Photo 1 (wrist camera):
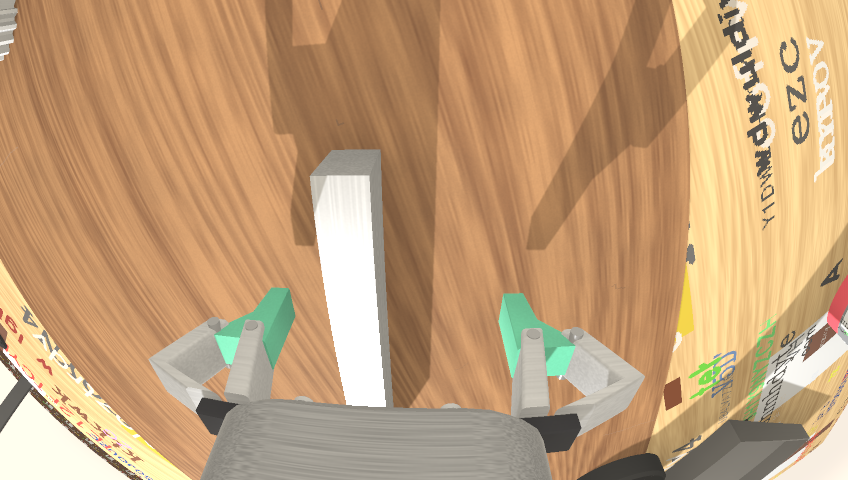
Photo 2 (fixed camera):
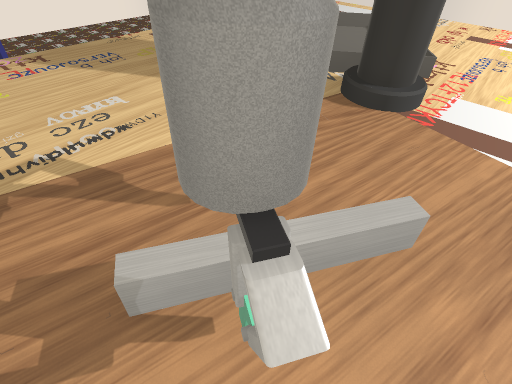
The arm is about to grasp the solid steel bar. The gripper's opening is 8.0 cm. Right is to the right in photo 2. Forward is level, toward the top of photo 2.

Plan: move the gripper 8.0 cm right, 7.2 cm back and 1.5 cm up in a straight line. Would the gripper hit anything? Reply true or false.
true
